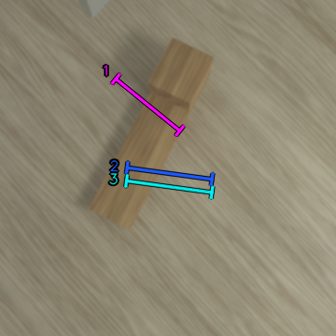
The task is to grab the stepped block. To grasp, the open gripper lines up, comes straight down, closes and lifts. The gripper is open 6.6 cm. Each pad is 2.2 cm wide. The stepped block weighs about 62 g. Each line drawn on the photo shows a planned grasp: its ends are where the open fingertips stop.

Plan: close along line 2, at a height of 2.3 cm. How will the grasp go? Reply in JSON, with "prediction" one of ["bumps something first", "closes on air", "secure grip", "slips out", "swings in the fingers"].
{"prediction": "closes on air"}
